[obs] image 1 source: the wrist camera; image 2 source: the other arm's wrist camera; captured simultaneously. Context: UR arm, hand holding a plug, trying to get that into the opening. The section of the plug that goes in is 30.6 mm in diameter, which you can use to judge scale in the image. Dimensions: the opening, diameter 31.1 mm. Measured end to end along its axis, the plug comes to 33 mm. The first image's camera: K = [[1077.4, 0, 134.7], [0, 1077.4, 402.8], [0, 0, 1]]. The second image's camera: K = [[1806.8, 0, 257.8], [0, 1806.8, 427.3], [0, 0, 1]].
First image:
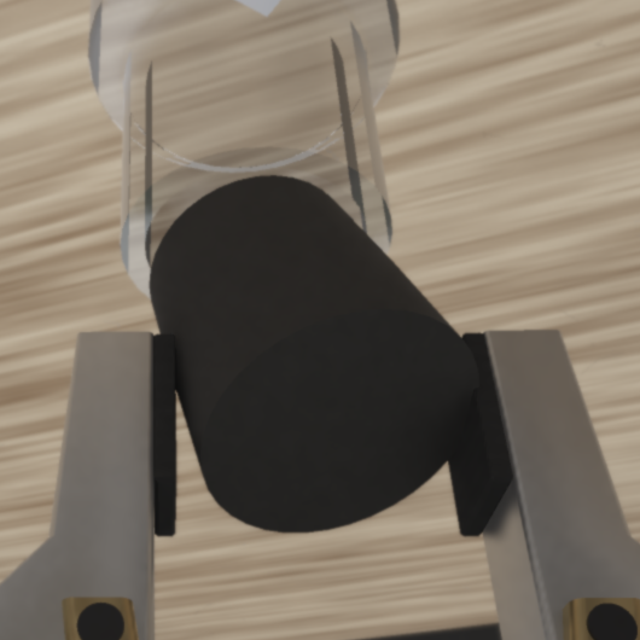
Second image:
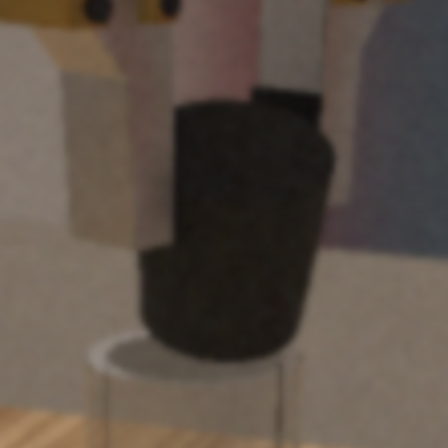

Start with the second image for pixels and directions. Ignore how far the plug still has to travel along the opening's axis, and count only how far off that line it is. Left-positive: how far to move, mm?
4.3 mm
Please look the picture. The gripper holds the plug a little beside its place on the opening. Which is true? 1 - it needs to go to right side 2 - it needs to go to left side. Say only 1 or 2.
2
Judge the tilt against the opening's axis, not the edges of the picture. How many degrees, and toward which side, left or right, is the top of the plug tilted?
3.7 degrees, right
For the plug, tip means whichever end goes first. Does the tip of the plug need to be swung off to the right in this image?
Yes.
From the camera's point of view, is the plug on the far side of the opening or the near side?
The near side
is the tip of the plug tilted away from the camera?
yes
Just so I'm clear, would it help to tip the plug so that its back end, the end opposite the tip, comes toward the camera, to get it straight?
No
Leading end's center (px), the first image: (251, 270)
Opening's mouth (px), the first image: (255, 246)
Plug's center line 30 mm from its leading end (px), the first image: (332, 414)
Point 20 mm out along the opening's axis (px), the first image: (262, 363)
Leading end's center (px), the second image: (220, 313)
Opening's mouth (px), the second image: (194, 355)
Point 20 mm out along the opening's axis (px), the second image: (196, 243)
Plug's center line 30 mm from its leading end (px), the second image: (235, 164)
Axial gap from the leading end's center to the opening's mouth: 8.1 mm
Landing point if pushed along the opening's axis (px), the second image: (219, 359)
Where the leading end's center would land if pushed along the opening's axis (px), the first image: (248, 224)
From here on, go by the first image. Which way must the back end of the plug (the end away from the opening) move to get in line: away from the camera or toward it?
Away from the camera
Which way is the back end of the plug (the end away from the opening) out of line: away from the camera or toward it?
Toward it
